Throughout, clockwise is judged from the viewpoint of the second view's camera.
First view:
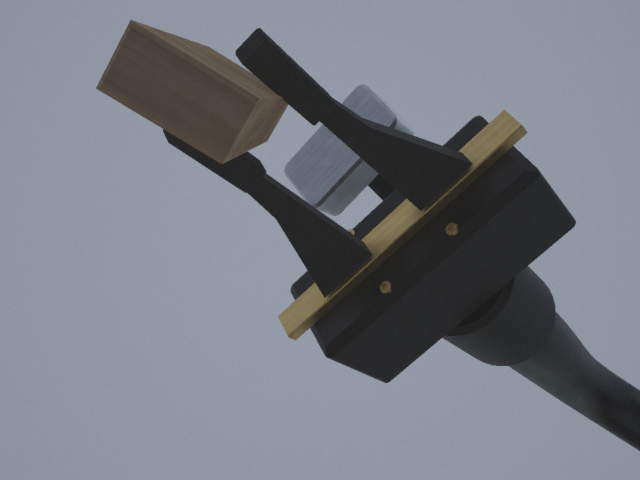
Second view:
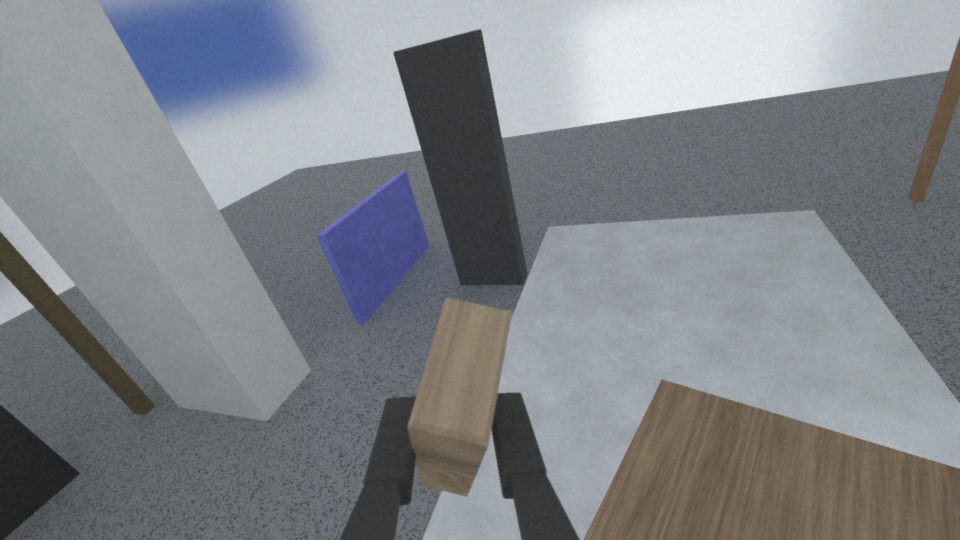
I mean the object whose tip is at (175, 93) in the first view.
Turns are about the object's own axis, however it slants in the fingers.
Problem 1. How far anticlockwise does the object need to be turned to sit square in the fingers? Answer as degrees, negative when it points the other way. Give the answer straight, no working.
15
